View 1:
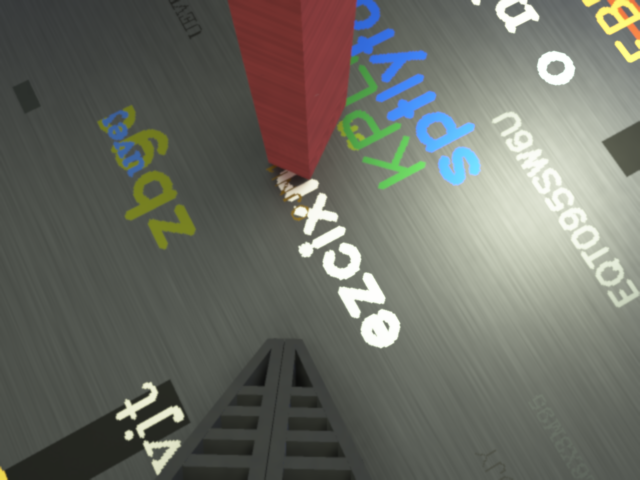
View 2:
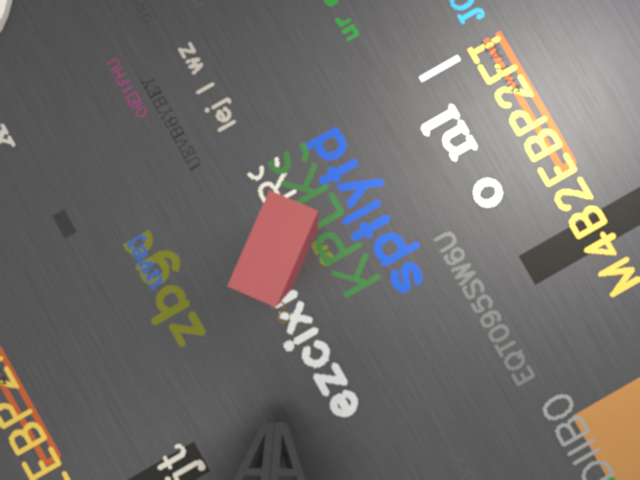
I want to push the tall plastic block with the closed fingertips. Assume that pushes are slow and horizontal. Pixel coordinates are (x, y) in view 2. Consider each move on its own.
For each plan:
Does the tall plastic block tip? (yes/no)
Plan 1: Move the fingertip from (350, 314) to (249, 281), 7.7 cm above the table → yes
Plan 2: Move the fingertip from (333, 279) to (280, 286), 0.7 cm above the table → no
